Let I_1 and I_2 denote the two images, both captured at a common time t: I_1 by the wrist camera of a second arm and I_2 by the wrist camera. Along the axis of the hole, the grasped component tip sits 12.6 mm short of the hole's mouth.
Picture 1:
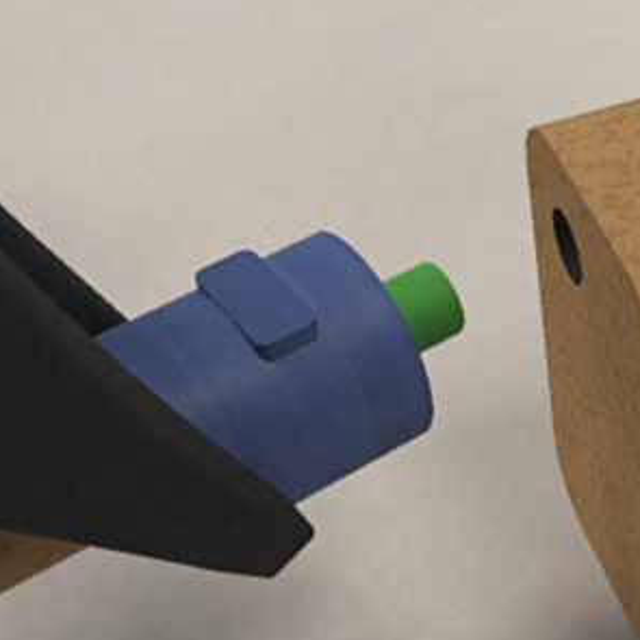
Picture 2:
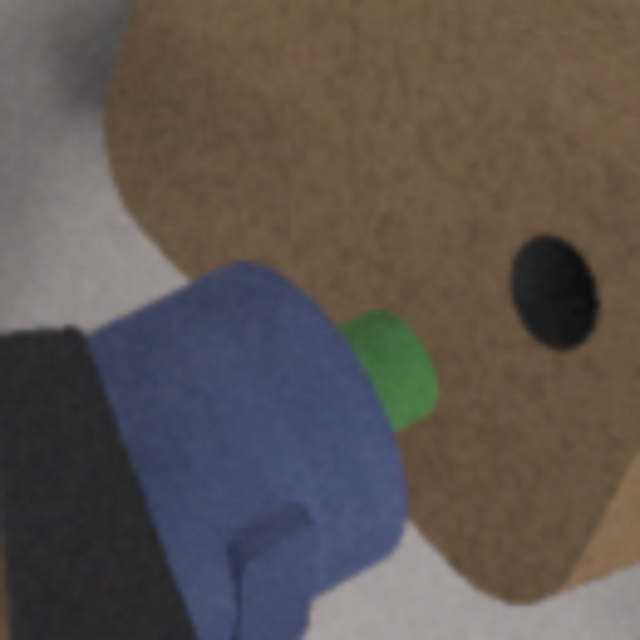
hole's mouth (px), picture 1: [567, 246]
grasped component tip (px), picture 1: [443, 296]
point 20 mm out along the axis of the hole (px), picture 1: [356, 308]
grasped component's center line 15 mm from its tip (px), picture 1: [294, 372]
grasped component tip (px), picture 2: [400, 361]
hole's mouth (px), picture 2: [553, 293]
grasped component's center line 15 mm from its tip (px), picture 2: [199, 467]
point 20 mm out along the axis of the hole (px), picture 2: [314, 362]
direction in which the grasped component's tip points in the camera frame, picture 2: [0.84, -0.41, 0.35]
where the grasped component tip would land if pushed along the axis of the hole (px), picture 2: [545, 318]
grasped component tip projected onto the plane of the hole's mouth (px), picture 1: [574, 257]
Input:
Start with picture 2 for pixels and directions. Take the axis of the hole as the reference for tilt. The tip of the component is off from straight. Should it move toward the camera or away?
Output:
away
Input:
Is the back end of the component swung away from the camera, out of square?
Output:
Yes
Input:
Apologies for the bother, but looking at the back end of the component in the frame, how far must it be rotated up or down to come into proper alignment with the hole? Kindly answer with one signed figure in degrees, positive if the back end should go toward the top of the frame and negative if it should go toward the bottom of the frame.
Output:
+10.1°
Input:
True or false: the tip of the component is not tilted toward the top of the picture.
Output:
False
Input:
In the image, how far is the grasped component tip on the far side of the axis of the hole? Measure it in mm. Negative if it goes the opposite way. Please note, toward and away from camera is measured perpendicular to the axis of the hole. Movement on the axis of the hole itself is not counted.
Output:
+1.3
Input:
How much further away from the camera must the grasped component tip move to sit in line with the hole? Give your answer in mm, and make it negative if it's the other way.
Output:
-1.3
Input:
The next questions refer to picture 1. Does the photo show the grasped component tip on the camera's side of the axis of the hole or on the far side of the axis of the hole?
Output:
camera's side
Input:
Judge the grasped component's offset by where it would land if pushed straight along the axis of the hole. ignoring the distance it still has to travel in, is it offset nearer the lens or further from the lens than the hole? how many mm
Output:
nearer the lens, 1.5 mm
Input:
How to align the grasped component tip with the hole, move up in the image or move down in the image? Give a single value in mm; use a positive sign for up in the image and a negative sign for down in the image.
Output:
+1.1
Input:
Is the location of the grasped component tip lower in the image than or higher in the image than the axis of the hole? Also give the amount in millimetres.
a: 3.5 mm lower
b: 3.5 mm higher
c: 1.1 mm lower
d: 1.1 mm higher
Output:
c
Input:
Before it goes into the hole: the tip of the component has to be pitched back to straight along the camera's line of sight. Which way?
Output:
Toward the lens
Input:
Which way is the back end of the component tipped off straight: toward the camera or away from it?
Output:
The back end is tipped toward the camera.
